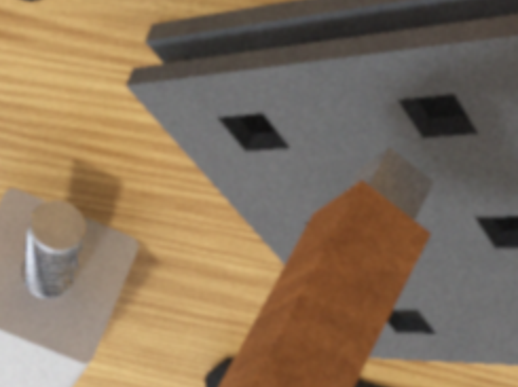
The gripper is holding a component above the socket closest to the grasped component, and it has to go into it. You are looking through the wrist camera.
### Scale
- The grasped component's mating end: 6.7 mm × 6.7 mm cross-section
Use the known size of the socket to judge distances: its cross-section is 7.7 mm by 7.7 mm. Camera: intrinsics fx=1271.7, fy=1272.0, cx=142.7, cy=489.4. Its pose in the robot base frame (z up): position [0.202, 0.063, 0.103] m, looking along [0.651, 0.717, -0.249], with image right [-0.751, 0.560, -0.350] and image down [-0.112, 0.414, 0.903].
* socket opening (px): (438,116)
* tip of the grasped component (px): (396,174)
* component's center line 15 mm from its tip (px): (343,274)
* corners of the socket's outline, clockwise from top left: (397,99), (454,93), (478,133), (422,138)
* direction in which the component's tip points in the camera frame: [0.46, -0.83, 0.31]
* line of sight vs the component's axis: 54°
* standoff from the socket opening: 12 mm
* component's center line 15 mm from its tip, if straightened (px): (356,285)
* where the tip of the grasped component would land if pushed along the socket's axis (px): (426,88)

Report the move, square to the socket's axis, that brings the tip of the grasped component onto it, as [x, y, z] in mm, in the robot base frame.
[0.8, 5.2, 0.0]

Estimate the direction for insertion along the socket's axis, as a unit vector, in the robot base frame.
[0.00, 0.00, -1.00]

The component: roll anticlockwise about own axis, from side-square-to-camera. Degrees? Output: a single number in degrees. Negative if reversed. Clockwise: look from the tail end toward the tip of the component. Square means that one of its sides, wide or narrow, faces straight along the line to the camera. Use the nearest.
-19

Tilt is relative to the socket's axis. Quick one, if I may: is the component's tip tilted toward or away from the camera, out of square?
Away

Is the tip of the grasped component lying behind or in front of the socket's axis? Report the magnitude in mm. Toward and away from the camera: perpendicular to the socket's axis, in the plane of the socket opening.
5 mm in front

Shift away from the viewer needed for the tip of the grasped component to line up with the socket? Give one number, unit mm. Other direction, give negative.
5

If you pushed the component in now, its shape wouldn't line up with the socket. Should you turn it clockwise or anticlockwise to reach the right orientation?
Turn it clockwise.

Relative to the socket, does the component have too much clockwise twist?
No.

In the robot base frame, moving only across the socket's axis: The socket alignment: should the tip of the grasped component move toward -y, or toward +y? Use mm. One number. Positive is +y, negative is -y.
5

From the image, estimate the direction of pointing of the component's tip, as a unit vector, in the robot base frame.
[-0.05, 0.14, -0.99]

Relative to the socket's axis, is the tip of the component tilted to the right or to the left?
right

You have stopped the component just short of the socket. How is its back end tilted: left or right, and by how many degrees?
Left, 7°
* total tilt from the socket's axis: 8°
